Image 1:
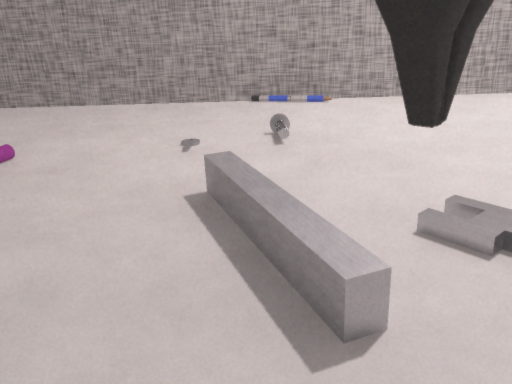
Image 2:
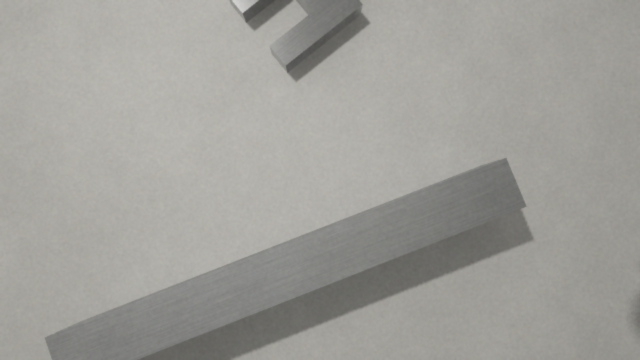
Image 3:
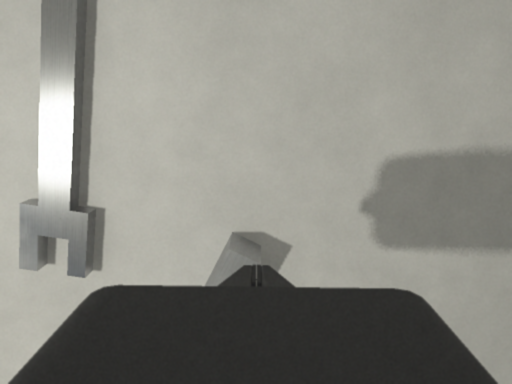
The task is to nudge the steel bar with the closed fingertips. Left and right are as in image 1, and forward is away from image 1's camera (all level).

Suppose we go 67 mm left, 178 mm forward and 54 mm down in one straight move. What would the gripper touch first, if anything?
Nothing
